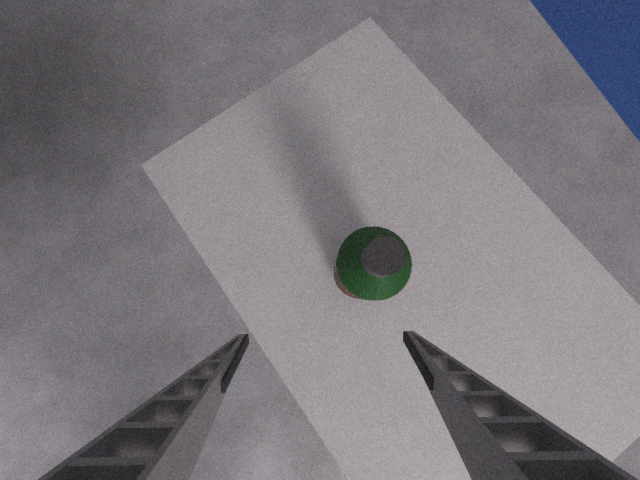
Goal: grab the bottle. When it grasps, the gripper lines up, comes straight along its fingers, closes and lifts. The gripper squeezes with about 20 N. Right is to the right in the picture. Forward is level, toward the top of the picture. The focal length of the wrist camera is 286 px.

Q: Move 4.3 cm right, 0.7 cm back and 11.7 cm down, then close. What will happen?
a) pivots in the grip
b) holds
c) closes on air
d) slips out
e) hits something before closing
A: c

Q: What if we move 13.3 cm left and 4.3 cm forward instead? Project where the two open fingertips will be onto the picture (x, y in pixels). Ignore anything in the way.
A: (8, 255) and (151, 252)

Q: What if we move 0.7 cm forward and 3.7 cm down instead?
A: (264, 318) and (386, 316)
